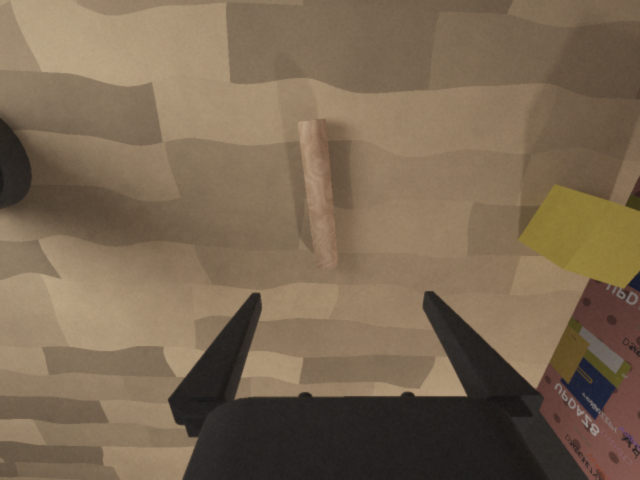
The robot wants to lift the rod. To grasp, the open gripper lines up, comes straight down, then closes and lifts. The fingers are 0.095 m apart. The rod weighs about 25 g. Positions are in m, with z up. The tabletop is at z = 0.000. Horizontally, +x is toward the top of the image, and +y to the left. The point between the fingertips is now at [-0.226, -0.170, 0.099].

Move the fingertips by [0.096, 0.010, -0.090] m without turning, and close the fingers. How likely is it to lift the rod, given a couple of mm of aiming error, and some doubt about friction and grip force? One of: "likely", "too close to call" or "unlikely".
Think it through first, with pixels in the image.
Open fingertips: [260, 120] and [389, 118]
Their height above the table: 0.009 m
Way in: clear.
The fingers overlap it by 0.012 m from their tips.
Width at the pads: 0.020 m
Once gripped, the pads press on it head-on.
Weight: about 25 g
Center of mass: [319, 199], 0.059 m horizontally from the middle of where it's gripped
The pads can hold that.
Answer: likely
